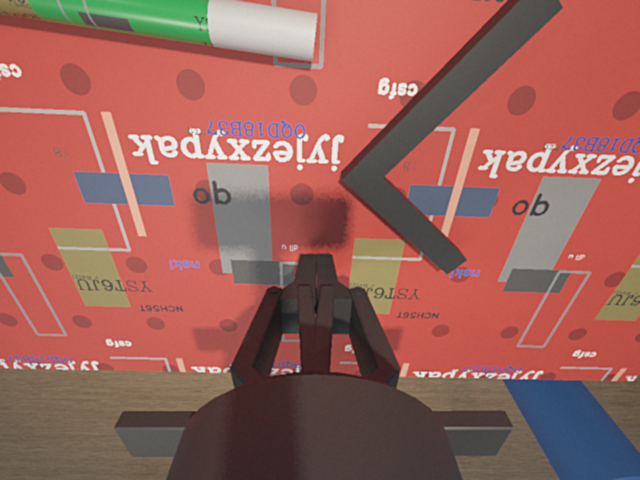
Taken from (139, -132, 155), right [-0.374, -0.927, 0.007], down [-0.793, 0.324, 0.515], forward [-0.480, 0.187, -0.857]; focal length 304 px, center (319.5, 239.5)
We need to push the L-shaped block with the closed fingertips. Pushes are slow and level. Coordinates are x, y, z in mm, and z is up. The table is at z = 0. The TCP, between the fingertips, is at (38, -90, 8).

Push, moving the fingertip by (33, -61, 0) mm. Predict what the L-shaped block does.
It slides along with almost no turn.
